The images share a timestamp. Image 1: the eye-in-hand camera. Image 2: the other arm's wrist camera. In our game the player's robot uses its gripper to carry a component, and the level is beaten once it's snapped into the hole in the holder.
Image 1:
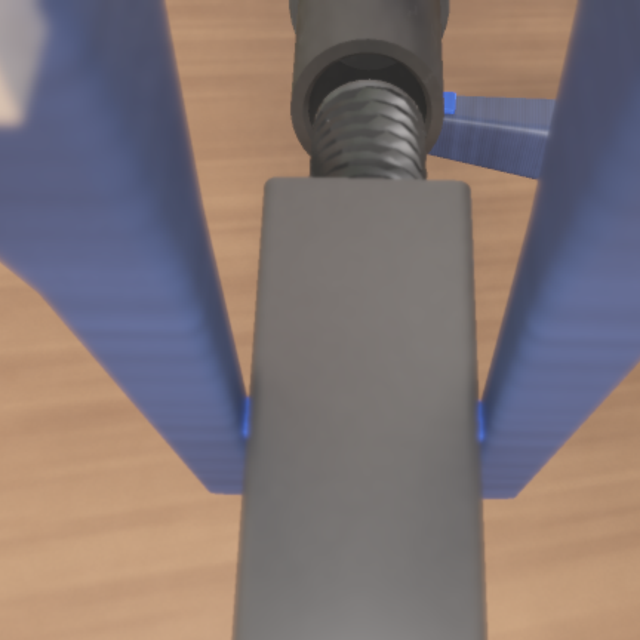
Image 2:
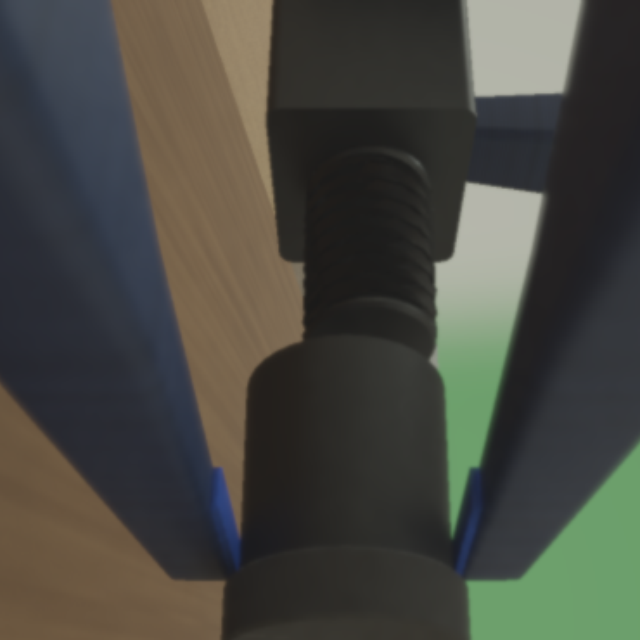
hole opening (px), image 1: [367, 116]
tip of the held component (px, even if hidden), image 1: [368, 130]
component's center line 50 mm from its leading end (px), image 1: [363, 447]
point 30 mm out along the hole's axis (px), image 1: [364, 279]
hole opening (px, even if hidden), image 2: [345, 397]
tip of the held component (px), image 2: [370, 348]
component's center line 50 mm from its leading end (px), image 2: [366, 29]
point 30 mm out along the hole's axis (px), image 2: [345, 187]
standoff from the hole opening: 6.4 mm
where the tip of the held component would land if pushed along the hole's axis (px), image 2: [370, 396]
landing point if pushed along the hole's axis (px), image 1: [369, 98]
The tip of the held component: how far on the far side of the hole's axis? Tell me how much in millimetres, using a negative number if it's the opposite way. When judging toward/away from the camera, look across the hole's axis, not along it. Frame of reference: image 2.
-0.2
